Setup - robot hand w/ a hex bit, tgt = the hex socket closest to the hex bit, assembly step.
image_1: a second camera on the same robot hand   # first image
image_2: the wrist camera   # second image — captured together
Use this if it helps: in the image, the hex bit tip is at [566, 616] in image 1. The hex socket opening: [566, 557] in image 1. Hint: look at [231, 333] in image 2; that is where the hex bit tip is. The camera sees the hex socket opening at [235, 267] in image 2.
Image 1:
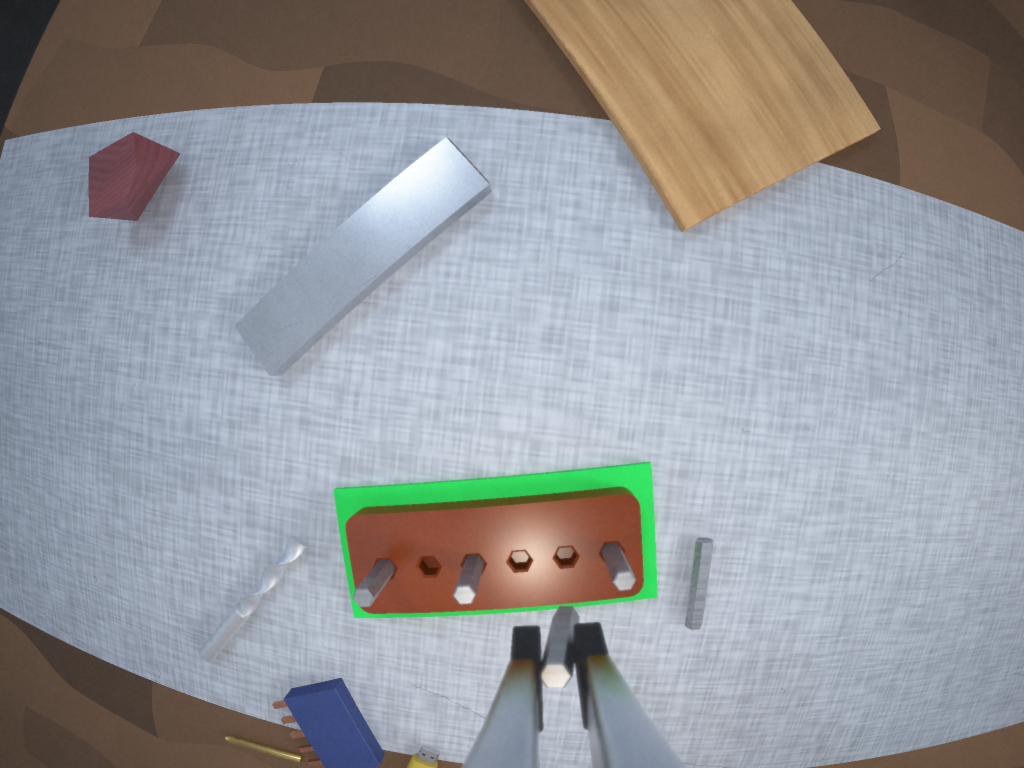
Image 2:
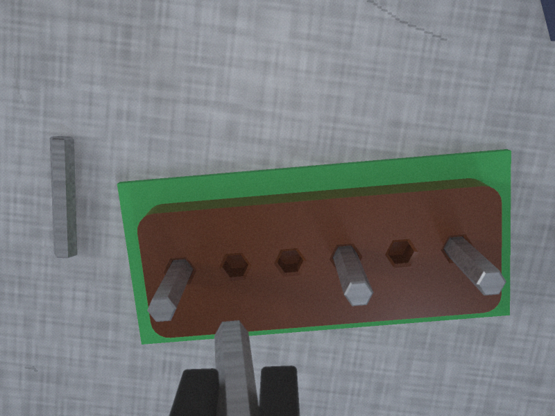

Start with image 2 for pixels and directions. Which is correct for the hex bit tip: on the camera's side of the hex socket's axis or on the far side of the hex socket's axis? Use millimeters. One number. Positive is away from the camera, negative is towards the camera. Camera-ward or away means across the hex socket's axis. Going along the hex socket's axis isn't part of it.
-2
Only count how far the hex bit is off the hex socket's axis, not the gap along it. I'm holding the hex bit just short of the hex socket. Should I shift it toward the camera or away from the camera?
I should shift it away from the camera.
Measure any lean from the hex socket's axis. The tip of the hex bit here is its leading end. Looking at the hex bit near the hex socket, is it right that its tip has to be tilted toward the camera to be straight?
No
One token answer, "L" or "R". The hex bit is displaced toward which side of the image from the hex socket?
R
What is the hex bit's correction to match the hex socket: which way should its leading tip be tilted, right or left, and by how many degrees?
Right, 7.4 degrees
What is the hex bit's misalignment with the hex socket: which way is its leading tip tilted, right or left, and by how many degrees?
Left, 7.4 degrees
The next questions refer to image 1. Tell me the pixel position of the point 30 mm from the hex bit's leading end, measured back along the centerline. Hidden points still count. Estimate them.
[557, 665]
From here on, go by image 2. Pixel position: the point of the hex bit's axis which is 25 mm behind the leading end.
[237, 410]
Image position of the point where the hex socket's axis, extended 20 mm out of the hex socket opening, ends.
[229, 293]
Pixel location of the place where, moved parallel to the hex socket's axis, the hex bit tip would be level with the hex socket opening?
[243, 263]
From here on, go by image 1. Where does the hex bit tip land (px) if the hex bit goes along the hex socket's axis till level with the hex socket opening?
[558, 560]
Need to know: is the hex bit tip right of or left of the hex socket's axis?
Left
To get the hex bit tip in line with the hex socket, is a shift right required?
Yes
